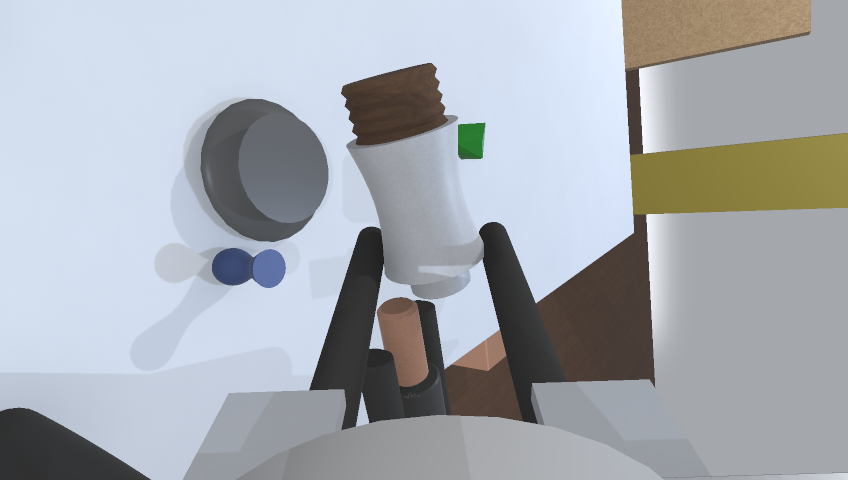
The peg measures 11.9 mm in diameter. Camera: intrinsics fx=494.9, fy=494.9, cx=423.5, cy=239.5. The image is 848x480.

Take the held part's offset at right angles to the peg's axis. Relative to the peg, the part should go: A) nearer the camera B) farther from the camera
A

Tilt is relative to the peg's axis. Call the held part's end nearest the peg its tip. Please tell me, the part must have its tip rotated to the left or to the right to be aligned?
To the left.

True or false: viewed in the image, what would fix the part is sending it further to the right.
False
